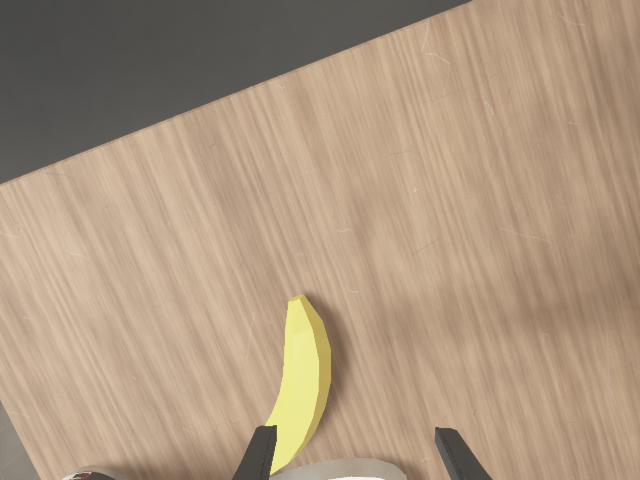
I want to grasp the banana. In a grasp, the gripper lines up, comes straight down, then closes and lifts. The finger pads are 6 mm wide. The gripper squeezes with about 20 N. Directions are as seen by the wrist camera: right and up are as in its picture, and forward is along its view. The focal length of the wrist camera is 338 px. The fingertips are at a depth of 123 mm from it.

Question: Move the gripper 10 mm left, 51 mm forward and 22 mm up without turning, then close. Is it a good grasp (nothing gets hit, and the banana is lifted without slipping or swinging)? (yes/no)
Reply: no

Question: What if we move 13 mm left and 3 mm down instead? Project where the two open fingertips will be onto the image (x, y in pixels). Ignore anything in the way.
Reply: (242, 439) and (399, 442)

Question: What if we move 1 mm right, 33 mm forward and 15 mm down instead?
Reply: (288, 424) and (412, 426)

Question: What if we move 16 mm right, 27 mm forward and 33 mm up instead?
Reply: (320, 324) and (449, 325)

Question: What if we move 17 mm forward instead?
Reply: (282, 408) and (420, 410)

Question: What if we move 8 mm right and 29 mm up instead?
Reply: (299, 353) and (457, 354)

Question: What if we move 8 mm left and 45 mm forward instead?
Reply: (271, 380) and (386, 381)

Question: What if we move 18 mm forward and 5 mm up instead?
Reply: (282, 395) and (419, 396)
